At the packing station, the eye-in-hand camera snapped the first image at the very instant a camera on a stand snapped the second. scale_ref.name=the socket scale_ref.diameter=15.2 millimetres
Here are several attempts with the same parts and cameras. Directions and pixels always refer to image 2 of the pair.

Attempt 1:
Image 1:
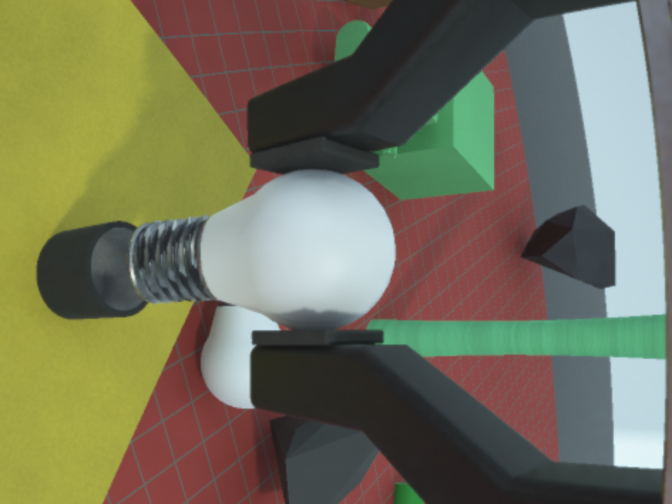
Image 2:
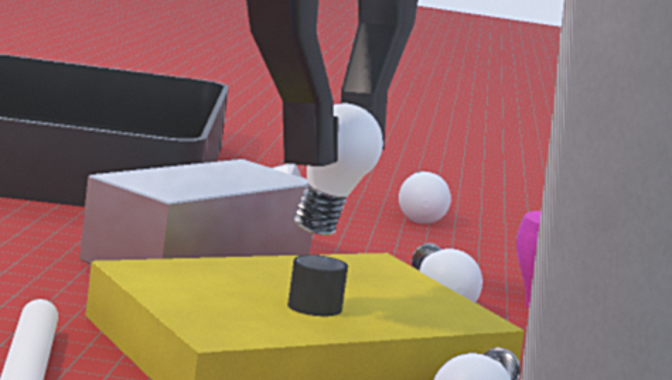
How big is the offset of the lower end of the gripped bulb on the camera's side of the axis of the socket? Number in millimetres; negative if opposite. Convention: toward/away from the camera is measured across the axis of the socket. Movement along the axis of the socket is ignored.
-2
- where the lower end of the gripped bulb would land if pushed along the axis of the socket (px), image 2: (309, 260)
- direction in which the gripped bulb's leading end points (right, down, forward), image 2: [-0.34, 0.92, 0.20]

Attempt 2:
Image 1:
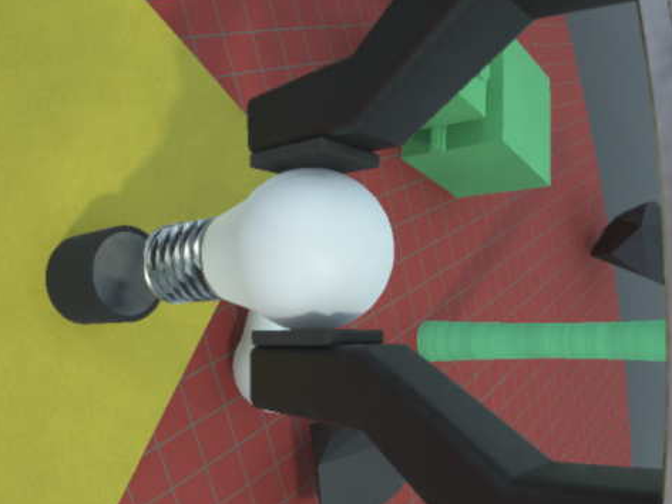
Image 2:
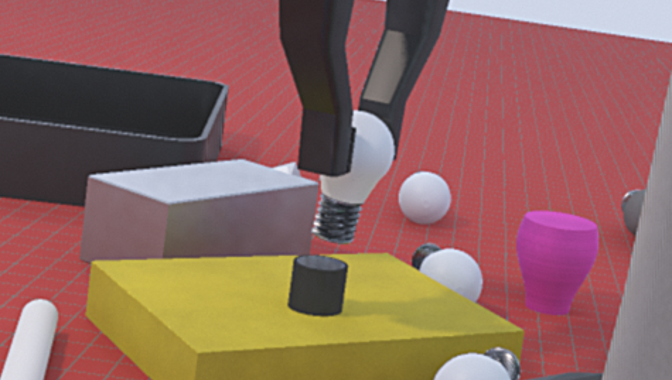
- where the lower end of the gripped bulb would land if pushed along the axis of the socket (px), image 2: (328, 263)
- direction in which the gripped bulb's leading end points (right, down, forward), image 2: [-0.26, 0.95, 0.17]

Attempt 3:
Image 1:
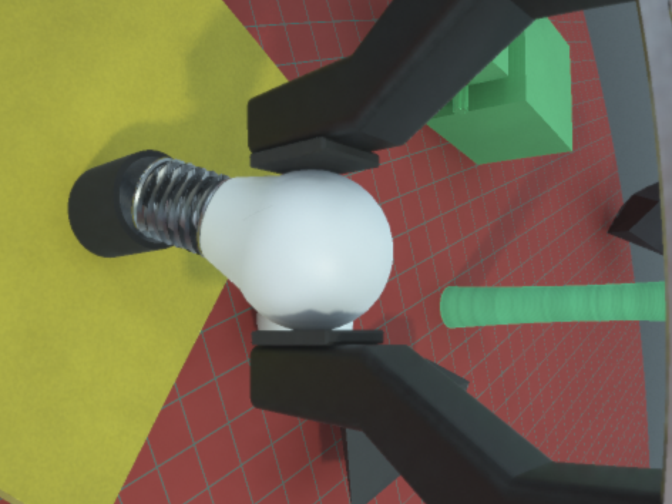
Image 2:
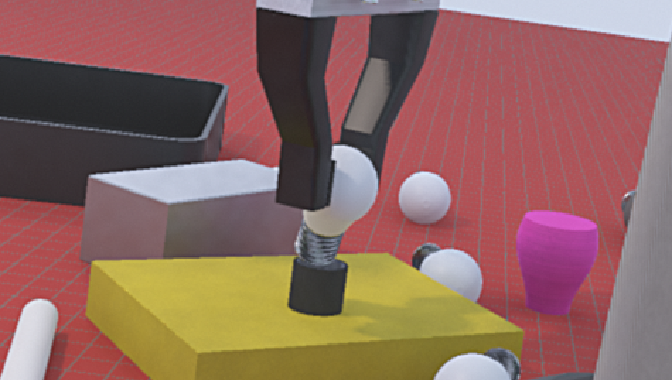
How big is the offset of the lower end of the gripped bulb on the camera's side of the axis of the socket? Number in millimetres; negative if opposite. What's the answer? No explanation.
-1
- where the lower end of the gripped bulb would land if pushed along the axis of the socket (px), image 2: (313, 261)
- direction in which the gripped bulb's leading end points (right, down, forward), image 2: [-0.30, 0.76, 0.58]

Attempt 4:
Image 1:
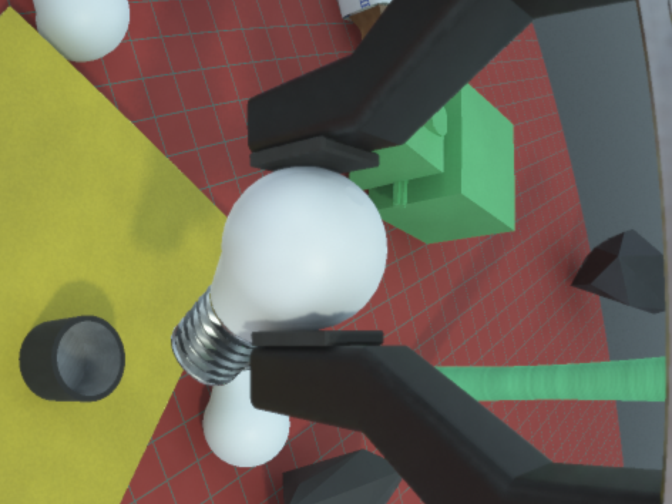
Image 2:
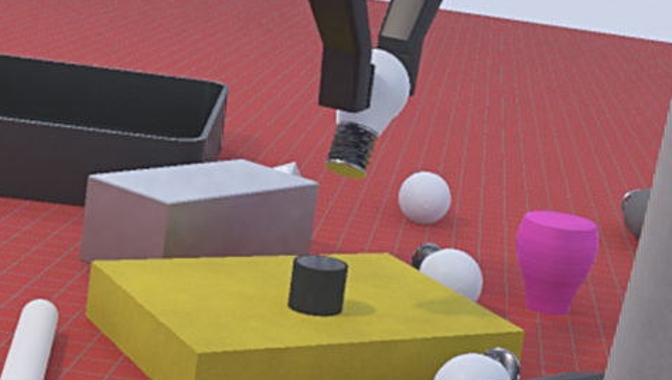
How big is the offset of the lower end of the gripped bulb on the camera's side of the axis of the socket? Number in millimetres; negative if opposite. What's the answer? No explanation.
+2
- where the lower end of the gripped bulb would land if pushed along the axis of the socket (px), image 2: (332, 265)
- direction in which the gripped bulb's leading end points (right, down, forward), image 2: [-0.26, 0.90, -0.36]

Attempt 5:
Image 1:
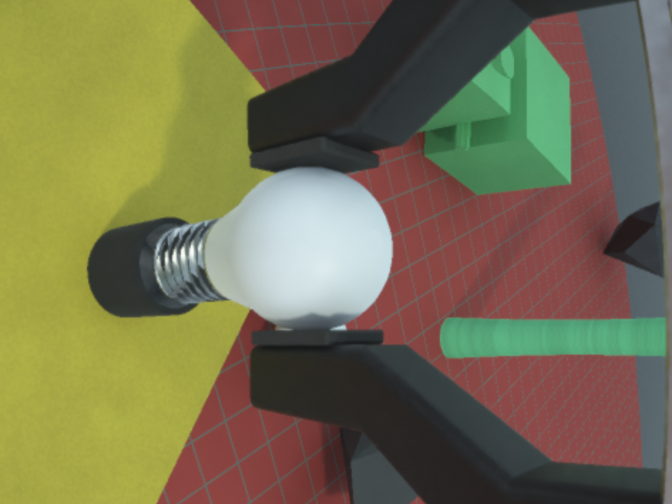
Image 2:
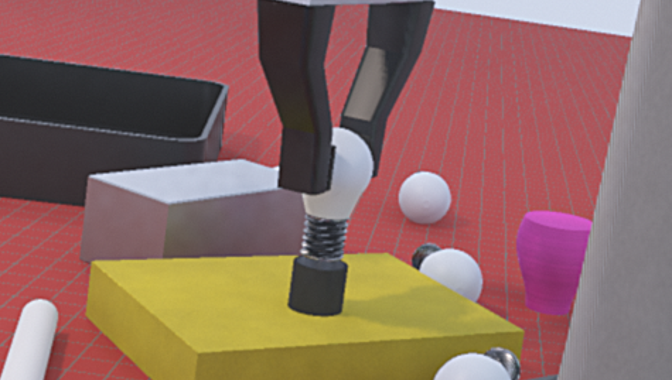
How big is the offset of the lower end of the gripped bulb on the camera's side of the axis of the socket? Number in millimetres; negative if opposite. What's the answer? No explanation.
0
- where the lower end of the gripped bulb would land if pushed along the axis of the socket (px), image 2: (321, 262)
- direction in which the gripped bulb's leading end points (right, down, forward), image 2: [-0.14, 0.98, 0.13]

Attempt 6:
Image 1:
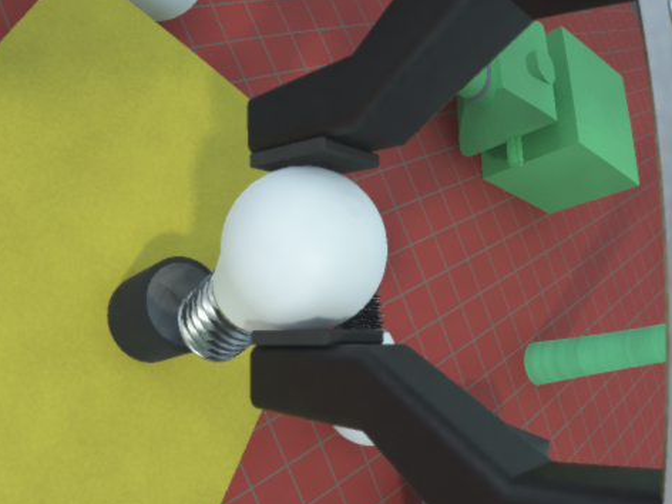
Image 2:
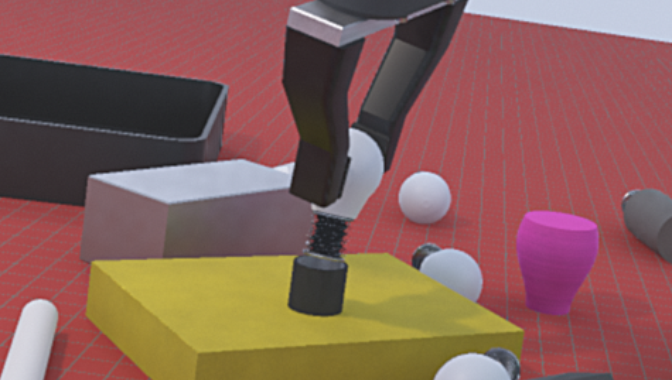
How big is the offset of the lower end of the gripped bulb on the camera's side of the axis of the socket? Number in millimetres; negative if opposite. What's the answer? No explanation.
+6
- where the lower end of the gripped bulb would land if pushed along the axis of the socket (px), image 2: (322, 267)
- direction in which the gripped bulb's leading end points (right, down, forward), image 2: [-0.22, 0.97, -0.09]
